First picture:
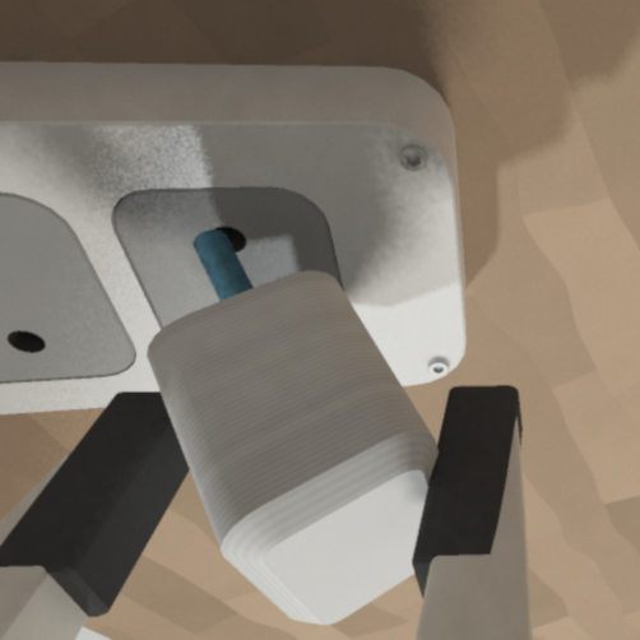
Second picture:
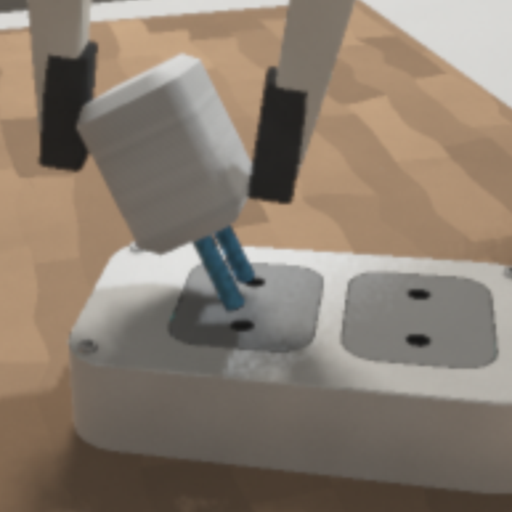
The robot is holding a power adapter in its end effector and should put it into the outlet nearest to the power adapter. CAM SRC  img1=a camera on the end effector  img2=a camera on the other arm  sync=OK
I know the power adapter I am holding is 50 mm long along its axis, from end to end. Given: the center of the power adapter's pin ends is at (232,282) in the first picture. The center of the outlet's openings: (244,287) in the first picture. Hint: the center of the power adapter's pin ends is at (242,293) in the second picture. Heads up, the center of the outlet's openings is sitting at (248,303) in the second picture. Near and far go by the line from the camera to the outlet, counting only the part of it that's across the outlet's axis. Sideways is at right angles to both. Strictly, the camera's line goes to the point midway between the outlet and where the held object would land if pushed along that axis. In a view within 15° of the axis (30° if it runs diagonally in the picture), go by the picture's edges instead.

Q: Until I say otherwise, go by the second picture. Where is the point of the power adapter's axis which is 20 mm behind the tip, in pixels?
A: (199,208)

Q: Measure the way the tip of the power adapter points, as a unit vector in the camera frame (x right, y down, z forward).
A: [0.45, 0.89, 0.11]

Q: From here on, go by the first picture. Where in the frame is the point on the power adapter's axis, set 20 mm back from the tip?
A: (279,375)

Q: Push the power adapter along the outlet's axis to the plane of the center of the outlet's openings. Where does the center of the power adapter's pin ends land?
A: (240,262)

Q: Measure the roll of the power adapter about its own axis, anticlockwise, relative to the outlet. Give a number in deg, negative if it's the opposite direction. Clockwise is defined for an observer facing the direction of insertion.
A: +4

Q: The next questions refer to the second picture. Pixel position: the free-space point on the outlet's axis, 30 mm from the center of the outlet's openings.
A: (248,174)

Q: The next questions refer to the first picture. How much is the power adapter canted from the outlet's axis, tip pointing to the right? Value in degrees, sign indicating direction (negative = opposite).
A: -29

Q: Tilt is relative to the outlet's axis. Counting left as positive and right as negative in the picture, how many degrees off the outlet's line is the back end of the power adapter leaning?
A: -29°

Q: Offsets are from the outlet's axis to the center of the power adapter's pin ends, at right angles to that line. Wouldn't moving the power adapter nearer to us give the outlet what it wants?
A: No

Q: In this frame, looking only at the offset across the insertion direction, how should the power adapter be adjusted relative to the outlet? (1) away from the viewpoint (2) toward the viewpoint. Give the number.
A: 1

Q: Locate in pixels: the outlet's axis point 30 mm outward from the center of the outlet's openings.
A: (190,432)

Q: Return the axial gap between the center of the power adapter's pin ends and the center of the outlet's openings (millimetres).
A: 5.0

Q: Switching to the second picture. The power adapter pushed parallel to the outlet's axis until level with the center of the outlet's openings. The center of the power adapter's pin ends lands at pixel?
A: (242,314)

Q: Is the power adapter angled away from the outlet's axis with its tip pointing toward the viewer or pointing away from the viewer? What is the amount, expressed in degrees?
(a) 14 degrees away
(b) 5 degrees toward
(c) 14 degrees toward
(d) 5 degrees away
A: c

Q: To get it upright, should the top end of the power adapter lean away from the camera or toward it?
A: toward
